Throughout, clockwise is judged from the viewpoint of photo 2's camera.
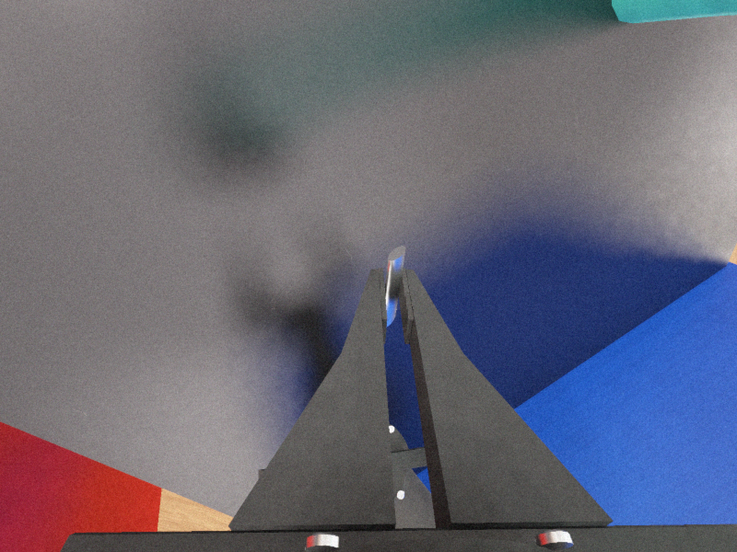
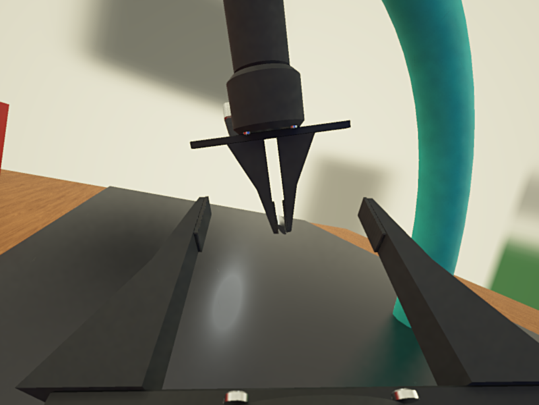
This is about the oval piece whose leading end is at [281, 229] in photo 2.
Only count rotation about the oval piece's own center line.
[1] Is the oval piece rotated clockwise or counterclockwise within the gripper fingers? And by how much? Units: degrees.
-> 31.1° counterclockwise
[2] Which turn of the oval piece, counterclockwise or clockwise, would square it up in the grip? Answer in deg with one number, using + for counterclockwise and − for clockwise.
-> -31.1
